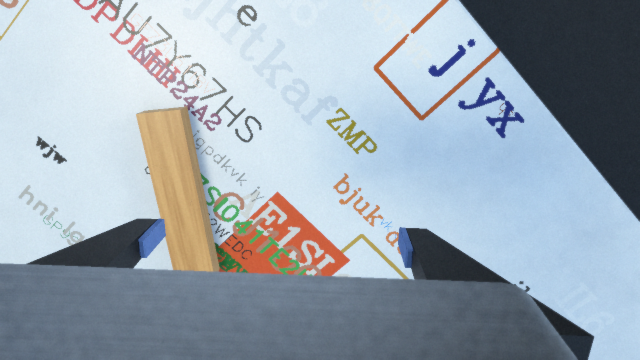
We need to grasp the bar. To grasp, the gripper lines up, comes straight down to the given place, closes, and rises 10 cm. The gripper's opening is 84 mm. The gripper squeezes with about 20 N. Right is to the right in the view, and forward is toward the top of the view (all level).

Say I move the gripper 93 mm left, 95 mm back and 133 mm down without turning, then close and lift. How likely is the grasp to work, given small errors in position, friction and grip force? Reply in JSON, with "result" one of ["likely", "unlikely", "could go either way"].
{"result": "likely"}

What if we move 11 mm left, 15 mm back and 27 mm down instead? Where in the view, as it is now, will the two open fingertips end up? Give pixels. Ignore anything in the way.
[167, 231] and [361, 238]

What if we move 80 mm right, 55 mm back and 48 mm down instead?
[371, 287] and [540, 294]

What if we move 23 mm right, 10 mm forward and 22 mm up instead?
[208, 229] and [487, 239]
